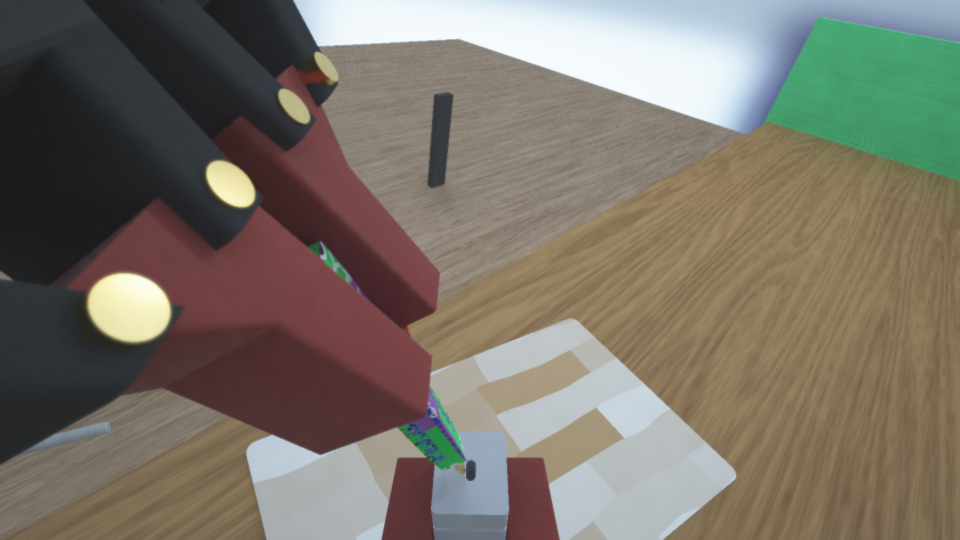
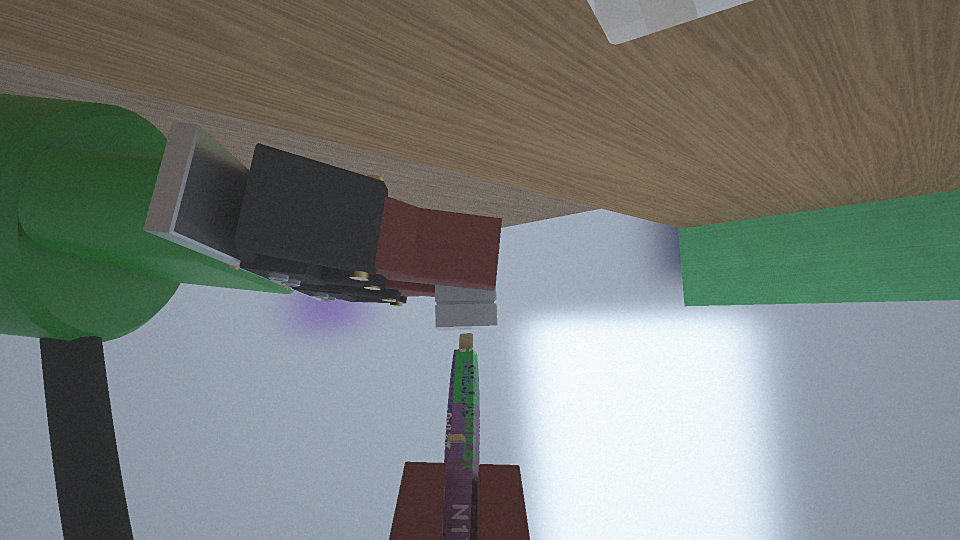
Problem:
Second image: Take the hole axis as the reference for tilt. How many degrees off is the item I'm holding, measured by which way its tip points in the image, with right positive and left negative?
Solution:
3°
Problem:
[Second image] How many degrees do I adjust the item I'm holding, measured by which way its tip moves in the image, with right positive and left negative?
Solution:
-3°
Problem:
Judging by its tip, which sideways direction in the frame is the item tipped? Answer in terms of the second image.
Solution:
Right
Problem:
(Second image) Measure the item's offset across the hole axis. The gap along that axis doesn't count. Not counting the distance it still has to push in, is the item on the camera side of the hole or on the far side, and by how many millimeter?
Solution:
On the camera side, 2.1 mm.
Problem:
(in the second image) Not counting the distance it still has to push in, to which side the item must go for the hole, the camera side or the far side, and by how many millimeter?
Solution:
To the far side, 2.1 mm.
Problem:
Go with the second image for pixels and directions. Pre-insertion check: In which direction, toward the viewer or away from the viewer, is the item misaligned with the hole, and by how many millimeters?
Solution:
Toward the viewer, 2.1 mm
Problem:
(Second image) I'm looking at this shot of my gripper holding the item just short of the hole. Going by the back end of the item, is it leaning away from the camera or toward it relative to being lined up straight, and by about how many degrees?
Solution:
Toward the camera, 19°
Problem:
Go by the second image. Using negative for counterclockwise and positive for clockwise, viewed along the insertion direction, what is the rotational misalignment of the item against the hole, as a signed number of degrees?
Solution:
-17°
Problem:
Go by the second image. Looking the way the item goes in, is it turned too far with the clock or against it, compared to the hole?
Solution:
Against it
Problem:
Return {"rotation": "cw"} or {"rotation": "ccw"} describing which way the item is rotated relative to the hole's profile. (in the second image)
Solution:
{"rotation": "ccw"}
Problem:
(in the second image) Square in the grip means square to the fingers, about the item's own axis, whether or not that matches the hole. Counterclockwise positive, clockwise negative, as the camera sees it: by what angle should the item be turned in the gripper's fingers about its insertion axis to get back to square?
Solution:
-17°
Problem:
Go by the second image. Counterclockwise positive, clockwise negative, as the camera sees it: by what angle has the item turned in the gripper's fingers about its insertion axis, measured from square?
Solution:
17°
